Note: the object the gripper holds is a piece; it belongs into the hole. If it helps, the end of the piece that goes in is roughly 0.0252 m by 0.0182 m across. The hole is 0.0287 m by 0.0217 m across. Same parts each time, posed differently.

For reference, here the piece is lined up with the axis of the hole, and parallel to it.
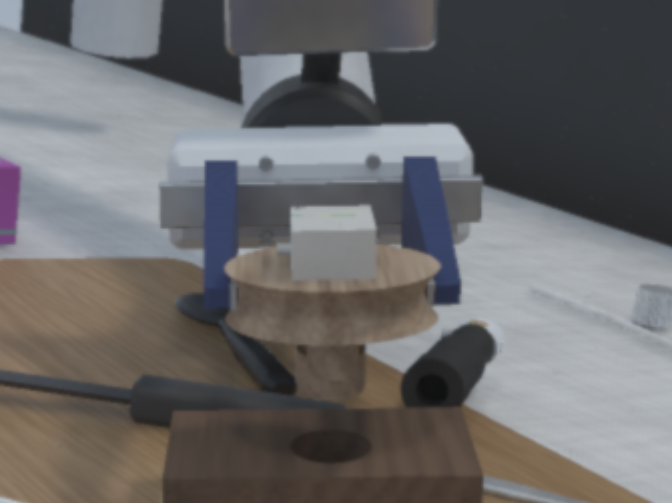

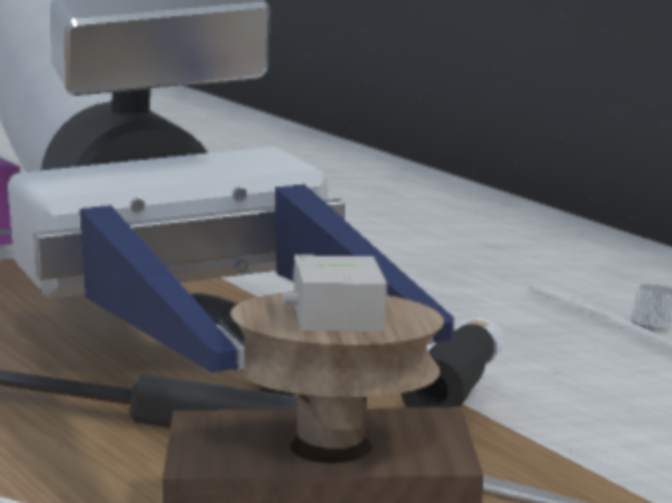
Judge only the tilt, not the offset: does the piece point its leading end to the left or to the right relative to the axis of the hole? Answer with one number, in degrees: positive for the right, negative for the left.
-3
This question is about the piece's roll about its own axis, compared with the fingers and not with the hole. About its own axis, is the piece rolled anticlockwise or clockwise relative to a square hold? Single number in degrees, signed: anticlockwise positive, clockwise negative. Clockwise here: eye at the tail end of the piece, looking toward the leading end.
-16
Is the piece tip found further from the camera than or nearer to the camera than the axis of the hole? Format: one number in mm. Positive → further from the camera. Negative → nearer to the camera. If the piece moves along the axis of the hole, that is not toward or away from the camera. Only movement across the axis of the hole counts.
1
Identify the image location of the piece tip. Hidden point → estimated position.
[330, 434]
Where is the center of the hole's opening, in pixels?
[330, 446]
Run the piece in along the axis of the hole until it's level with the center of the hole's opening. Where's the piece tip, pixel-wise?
[330, 445]
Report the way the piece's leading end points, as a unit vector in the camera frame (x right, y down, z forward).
[-0.02, 0.91, 0.40]

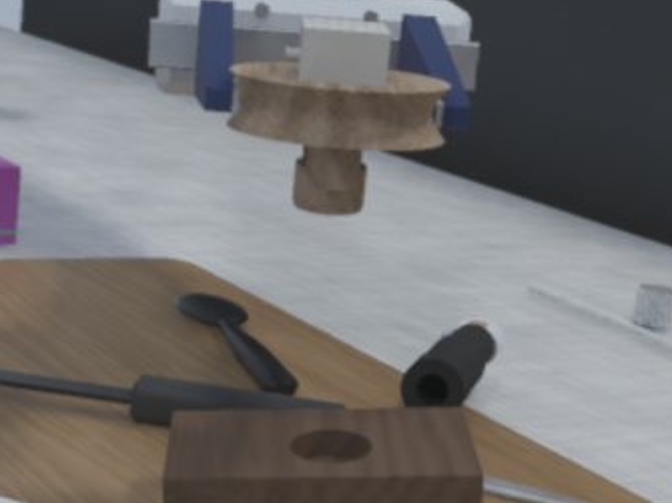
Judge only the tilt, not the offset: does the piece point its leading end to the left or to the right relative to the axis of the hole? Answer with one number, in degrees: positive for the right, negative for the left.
-5
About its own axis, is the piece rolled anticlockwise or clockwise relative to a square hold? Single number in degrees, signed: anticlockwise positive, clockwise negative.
-2
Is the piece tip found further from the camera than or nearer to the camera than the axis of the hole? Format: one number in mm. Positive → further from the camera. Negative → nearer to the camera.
5
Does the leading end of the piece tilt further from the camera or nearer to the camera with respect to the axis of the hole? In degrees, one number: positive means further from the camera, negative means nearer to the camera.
-1
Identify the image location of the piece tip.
[327, 206]
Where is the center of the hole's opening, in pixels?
[330, 446]
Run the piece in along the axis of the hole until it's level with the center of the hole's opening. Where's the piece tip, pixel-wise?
[326, 439]
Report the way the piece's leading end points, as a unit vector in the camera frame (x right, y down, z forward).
[-0.07, 0.92, 0.40]

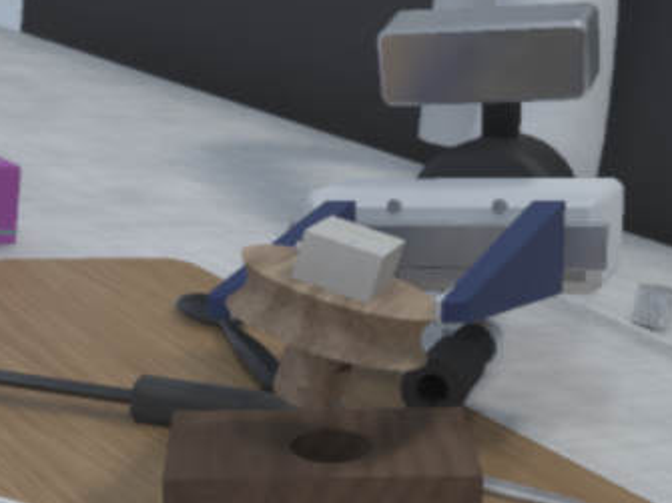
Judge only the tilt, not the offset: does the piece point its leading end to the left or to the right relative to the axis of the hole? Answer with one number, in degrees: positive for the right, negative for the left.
-17
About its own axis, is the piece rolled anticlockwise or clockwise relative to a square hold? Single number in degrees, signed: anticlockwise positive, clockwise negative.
4
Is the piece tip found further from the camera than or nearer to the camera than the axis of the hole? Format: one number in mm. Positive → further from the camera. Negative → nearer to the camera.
3
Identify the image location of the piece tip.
[306, 396]
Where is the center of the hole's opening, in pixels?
[330, 446]
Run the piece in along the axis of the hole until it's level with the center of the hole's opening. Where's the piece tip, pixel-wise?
[306, 443]
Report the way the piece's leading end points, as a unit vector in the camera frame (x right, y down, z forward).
[-0.26, 0.88, 0.40]

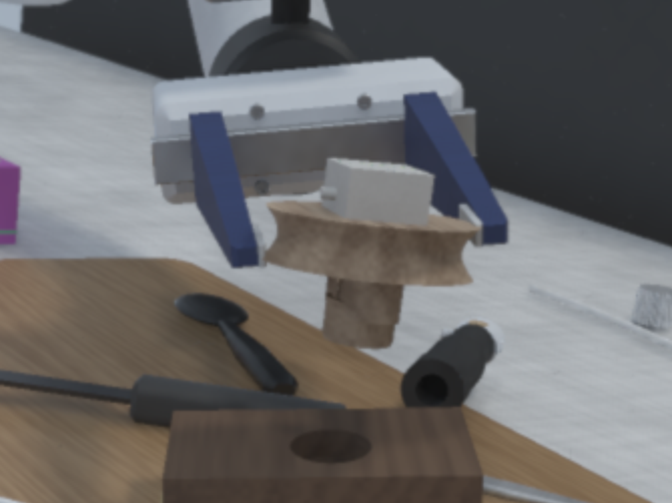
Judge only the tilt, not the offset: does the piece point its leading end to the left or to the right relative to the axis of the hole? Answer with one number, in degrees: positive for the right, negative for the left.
-7
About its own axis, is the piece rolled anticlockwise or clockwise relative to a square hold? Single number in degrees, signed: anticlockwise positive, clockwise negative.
5
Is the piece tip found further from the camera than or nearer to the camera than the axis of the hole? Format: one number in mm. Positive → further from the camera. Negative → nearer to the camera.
0
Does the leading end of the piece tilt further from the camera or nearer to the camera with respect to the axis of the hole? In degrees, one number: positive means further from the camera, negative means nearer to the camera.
-6
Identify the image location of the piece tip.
[356, 340]
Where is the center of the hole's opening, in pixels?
[330, 446]
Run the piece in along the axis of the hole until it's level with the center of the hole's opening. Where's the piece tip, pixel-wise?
[355, 446]
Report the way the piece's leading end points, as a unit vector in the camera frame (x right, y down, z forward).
[-0.10, 0.95, 0.31]

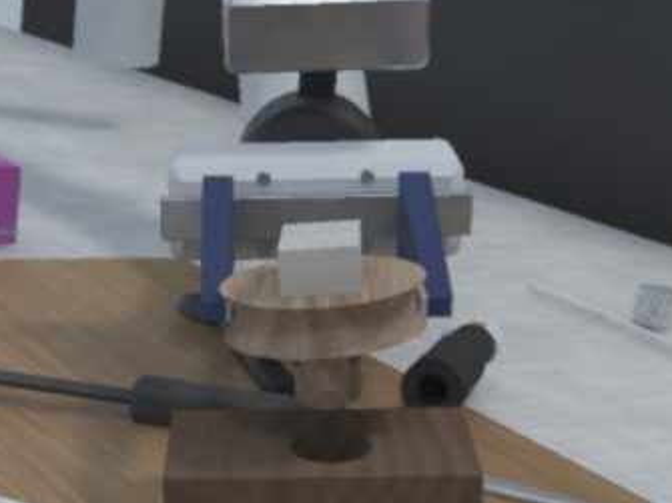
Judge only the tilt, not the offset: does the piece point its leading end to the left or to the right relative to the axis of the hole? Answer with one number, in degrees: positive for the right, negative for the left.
3
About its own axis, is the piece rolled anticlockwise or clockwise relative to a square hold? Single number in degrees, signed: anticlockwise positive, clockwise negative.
-3
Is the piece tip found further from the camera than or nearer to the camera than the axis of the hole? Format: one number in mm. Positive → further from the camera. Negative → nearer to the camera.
18
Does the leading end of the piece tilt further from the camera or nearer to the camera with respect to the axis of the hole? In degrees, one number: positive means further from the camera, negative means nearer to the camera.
1
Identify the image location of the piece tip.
[329, 395]
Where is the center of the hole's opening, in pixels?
[330, 446]
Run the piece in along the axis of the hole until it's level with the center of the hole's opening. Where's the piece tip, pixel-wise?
[328, 425]
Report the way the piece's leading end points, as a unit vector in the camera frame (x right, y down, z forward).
[0.09, 0.91, 0.41]

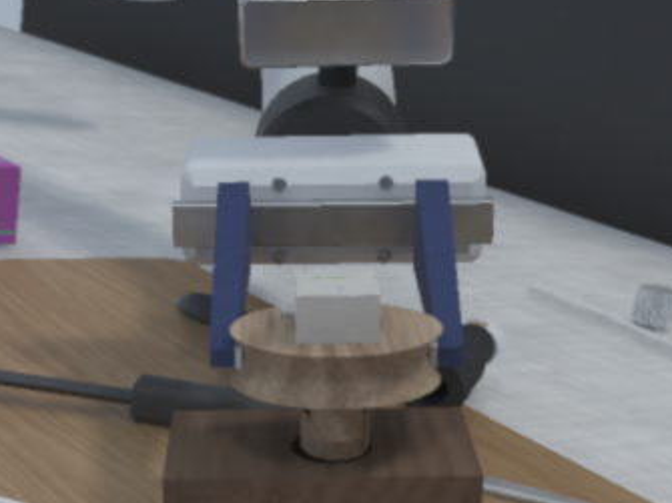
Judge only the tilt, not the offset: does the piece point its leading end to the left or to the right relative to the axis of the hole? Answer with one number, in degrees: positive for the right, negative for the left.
0
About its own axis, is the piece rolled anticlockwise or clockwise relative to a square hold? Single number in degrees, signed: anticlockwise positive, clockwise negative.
1
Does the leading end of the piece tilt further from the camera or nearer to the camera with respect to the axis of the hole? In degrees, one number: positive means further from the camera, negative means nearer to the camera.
0
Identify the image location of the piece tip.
[334, 445]
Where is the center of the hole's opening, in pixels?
[330, 446]
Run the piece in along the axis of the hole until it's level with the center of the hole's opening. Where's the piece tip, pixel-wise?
[334, 445]
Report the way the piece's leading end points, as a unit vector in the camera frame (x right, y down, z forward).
[0.03, 0.91, 0.40]
